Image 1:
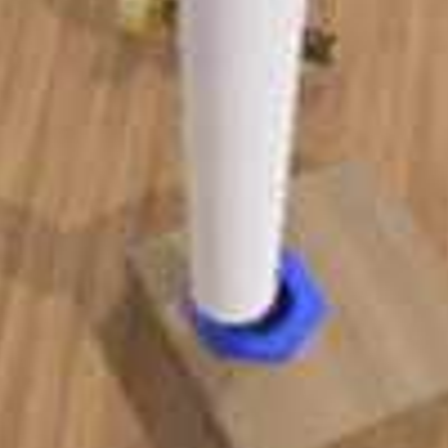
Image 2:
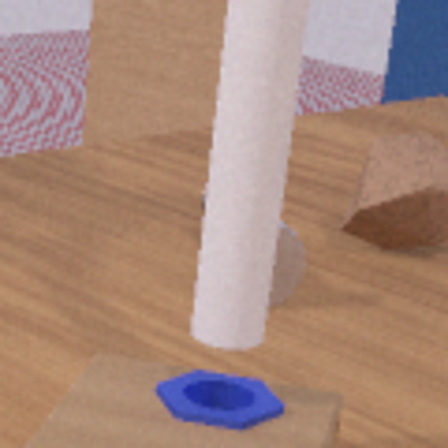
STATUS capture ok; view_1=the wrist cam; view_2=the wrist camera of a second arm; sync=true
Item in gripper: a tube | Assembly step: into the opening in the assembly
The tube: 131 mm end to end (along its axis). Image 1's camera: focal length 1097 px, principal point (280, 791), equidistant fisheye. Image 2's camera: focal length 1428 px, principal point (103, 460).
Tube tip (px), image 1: (233, 287)
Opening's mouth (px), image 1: (255, 300)
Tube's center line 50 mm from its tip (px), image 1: (237, 113)
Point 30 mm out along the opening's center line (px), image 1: (255, 219)
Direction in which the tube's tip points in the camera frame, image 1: [-0.05, 0.03, 1.00]
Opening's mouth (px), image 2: (219, 394)
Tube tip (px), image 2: (227, 334)
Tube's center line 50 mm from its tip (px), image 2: (260, 73)
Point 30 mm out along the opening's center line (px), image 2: (237, 245)
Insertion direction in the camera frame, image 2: [-0.08, 0.90, 0.43]
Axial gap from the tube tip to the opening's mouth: 10.8 mm
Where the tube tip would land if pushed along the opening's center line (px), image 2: (221, 385)
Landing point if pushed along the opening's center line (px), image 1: (234, 313)

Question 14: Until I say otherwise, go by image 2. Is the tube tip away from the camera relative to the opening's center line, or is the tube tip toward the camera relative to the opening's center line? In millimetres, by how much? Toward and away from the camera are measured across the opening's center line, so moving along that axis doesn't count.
Away, 4.6 mm

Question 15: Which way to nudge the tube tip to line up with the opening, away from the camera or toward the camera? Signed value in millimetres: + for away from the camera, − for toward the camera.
-4.6

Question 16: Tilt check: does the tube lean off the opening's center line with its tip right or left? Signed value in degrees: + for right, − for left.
-0.3

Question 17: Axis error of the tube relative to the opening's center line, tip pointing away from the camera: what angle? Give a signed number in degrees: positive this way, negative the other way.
+2.4
